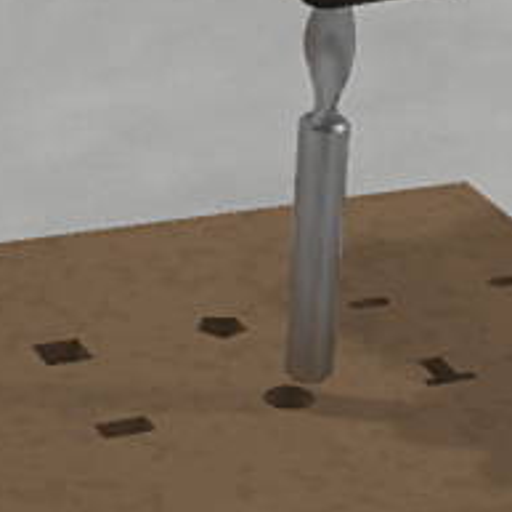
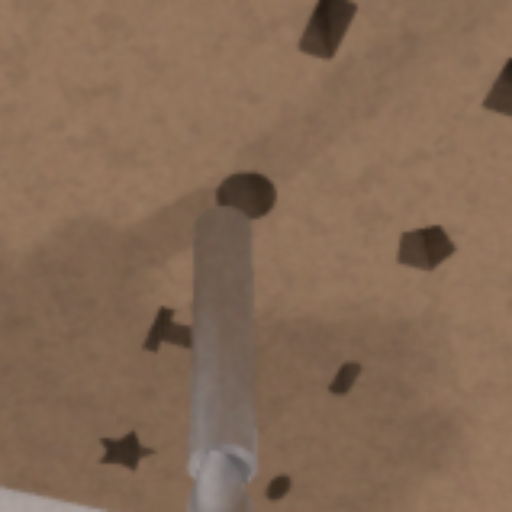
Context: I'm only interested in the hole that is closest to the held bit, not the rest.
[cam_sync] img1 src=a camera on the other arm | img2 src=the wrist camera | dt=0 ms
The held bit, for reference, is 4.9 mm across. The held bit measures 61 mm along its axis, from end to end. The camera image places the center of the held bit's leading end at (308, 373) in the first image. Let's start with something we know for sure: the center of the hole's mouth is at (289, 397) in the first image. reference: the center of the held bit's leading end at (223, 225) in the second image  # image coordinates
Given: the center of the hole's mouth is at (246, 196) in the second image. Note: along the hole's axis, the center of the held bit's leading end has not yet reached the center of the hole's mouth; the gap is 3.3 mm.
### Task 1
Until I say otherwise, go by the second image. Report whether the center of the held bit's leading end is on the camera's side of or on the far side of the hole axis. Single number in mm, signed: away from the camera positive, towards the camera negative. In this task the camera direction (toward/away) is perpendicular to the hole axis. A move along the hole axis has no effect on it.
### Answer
0.4
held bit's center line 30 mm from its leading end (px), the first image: (326, 94)
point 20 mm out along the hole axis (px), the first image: (297, 217)
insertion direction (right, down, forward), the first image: [-0.13, 0.88, 0.46]
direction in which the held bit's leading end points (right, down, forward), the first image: [-0.14, 0.88, 0.46]
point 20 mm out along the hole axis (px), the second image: (252, 357)
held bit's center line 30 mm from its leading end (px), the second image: (222, 497)
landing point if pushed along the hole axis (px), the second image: (223, 201)
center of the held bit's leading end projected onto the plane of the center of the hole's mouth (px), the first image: (307, 403)
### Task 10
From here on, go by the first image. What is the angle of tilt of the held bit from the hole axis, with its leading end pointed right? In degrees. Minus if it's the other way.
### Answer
-1
